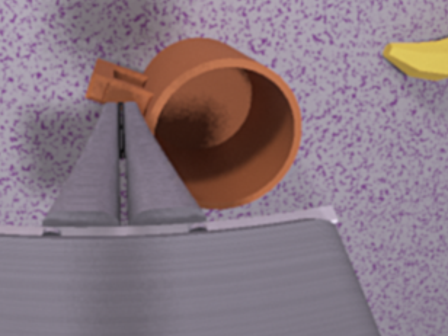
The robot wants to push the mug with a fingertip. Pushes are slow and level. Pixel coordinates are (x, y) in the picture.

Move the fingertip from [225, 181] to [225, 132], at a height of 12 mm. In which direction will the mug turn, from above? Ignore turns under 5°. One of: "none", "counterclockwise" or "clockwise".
counterclockwise
